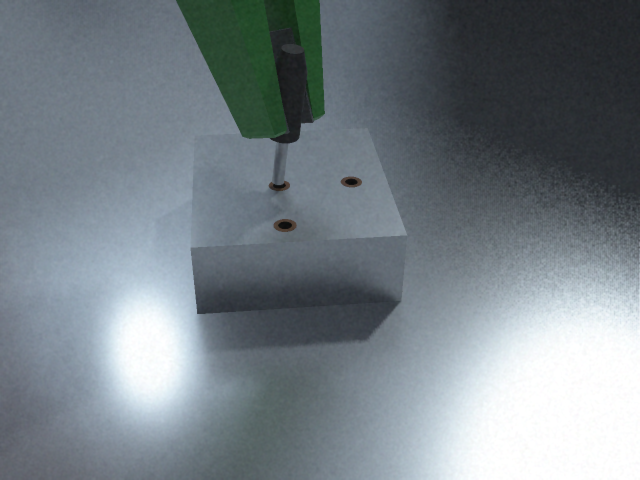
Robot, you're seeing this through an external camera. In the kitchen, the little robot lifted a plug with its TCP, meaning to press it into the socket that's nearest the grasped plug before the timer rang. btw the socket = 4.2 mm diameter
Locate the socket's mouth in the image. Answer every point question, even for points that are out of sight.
(279, 185)
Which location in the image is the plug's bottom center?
(277, 183)
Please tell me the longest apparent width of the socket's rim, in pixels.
13
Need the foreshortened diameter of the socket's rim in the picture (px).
7
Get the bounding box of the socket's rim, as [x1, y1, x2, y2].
[272, 182, 285, 188]
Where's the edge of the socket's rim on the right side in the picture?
(285, 185)
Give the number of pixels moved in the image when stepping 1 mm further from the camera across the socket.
1.6
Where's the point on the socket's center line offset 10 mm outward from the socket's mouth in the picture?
(278, 158)
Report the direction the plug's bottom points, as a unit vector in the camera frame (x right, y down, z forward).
[-0.13, 0.79, 0.60]
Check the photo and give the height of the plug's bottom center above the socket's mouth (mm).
1.3
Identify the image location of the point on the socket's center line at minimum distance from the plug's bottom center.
(279, 182)
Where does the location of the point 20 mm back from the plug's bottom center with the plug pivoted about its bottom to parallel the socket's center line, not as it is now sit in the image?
(276, 127)
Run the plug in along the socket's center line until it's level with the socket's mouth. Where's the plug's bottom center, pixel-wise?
(277, 186)
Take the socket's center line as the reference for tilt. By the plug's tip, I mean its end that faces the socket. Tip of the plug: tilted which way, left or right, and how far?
6° to the left
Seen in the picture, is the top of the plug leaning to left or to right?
right
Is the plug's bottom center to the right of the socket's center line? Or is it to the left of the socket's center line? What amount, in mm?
0.5 mm left
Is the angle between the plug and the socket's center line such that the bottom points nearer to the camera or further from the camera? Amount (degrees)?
3° further
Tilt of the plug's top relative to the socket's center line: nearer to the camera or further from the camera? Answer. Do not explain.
nearer
